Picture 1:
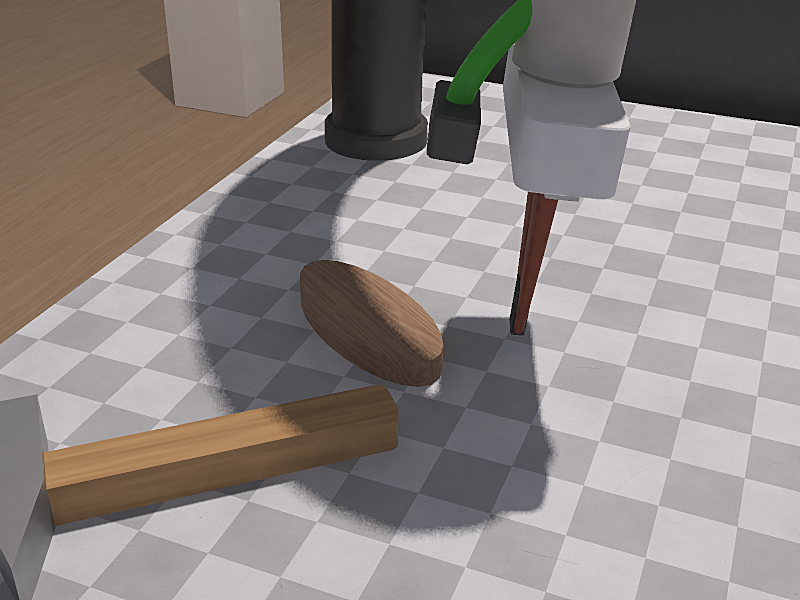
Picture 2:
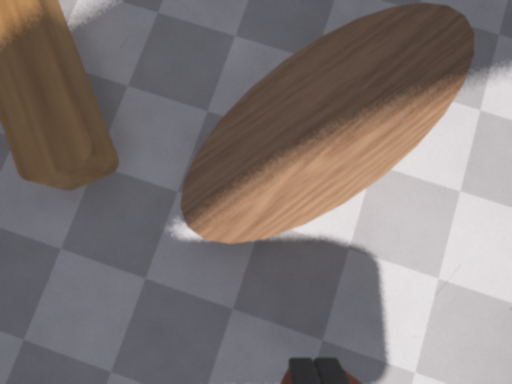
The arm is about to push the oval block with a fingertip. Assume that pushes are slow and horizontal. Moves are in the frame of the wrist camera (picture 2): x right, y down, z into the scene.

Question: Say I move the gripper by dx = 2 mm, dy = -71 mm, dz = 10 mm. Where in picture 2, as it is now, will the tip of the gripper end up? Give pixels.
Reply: (313, 166)

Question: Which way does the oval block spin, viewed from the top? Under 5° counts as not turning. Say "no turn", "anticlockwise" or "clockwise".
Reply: clockwise
